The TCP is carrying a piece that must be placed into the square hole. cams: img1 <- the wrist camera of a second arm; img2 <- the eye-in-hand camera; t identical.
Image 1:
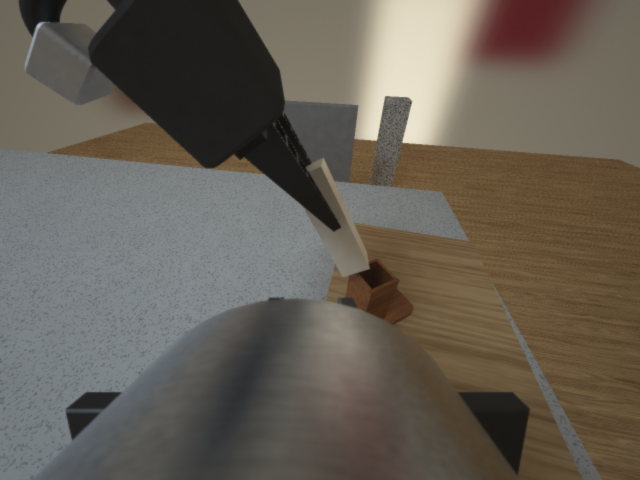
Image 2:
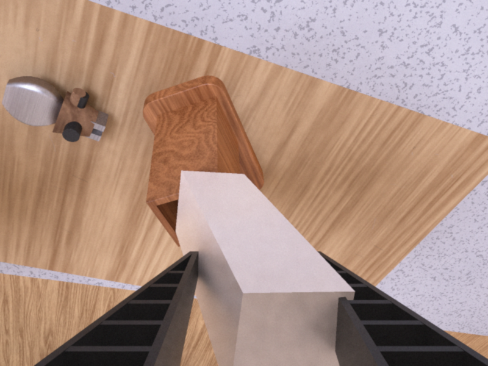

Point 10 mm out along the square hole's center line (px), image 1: (375, 268)
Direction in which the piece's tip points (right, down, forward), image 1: [0.44, 0.77, 0.46]
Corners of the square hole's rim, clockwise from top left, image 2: (156, 205), (213, 189), (234, 227), (181, 241)
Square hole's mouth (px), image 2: (196, 216)
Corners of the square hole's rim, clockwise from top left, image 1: (354, 269), (376, 261), (394, 279), (371, 289)
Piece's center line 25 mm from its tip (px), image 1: (347, 248)
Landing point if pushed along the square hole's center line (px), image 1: (353, 270)
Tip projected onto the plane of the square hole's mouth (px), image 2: (209, 187)

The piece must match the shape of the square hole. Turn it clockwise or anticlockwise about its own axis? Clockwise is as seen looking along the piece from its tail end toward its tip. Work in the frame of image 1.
Anticlockwise

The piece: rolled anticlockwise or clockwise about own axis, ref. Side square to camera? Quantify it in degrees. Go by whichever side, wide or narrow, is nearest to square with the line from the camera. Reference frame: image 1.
Clockwise, 13°
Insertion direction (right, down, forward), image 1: [-0.03, 0.77, 0.63]

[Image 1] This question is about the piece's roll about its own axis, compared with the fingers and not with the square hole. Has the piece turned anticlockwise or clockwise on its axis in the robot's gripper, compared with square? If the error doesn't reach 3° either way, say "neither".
Clockwise
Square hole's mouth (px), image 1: (374, 274)
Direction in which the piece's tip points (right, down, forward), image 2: [-0.25, -0.28, 0.93]
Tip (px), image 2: (209, 202)
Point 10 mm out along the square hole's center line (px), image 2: (196, 230)

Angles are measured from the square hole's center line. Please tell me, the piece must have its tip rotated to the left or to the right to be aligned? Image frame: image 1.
To the left.

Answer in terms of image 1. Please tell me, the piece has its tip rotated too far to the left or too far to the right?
Too far to the right.
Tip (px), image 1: (355, 264)
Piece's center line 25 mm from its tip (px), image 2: (219, 220)
